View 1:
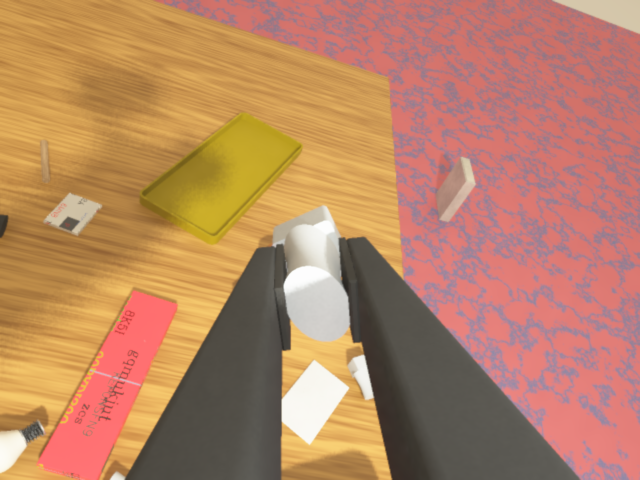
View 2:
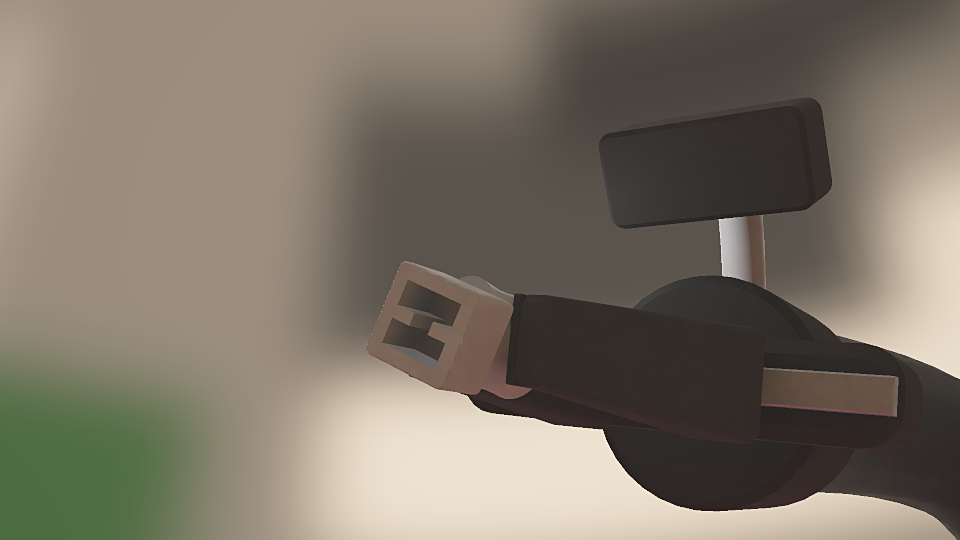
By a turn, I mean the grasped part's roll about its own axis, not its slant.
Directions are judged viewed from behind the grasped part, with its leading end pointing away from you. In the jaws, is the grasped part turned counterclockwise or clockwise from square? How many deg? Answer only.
Counterclockwise, 19.3 degrees
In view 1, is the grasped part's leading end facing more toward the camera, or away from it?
Away
